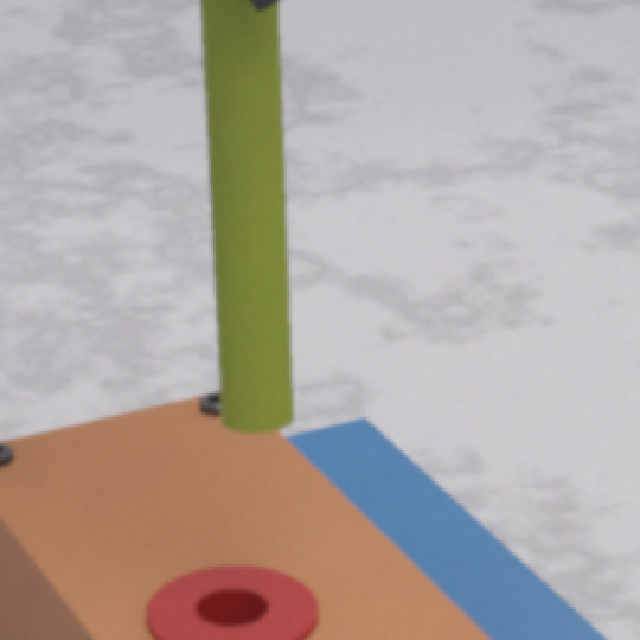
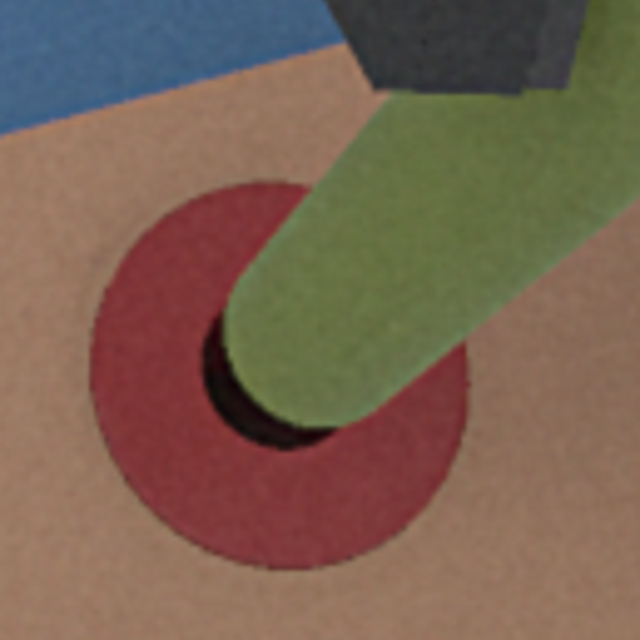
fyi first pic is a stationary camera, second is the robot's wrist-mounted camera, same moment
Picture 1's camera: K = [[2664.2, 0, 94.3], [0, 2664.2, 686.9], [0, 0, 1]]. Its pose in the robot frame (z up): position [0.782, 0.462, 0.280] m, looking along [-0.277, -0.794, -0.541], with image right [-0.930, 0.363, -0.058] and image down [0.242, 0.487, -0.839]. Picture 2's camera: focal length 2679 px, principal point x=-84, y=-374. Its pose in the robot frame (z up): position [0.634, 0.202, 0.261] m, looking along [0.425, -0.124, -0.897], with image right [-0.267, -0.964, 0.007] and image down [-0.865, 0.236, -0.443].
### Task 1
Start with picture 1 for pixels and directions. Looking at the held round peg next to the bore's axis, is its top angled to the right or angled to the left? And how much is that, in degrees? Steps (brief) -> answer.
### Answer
Tip at x=257, y=419
50 mm back along its center line: x=241, y=43
If it were straight, that would be at x=247, y=52
The difference has a component of 6.0 px to the left
At about 8.19 px/mm, that's 6.0 / 8.19 = 0.7 mm
Its top leans asin(0.7 / 50) = 1° that way, so its tip points to the right
So: left, 1°
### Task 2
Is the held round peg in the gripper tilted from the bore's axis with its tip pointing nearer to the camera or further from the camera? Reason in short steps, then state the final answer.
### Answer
If it were straight, the held round peg would be seen about 63° from end-on
It's seen about 67° from end-on
Its top leans 67 - 63 = 4° further from the camera, so its tip points nearer to the camera
So: nearer
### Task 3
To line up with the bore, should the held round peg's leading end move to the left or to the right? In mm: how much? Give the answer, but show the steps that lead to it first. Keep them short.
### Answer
Tip at x=257, y=419, bore at x=232, y=607
Gap along the axis ≈ 29.9 mm
Pushed straight in, it lands at x=263, y=613
Its miss has a component of 30.9 px to the right
Scale that way ≈ 7.24 px/mm
Offset = 30.9 / 7.24 = 4.3 mm
So: left, 4.3 mm
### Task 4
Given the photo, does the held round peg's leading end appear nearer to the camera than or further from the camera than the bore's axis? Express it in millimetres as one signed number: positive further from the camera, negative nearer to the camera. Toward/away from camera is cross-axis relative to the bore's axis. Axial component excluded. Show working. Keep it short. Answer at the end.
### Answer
Picture 1: tip at x=257, y=419, bore at x=232, y=607
Picture 2: tip at x=315, y=333, bore at x=281, y=367
Let g be the gap along the axis, d the offset away from picture 1's camera, and s the offset to the right in picture 1
s ≈ 4.3 mm
In picture 1 it looks 24.7 mm out along the axis: 0.86 g + 0.52 d = 24.7
In picture 2 it looks 0.5 mm across the axis (right is positive): 0.88 d + 0.48 s = 0.5
Solving: g = 29.8 mm, d = -1.8 mm
So: -1.8
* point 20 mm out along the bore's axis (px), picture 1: x=227, y=480
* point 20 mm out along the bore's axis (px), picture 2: x=326, y=298
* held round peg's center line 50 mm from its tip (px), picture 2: x=610, y=41
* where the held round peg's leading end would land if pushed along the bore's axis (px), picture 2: x=248, y=432
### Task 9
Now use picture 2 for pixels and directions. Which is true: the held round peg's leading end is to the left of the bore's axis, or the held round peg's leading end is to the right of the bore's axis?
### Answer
left
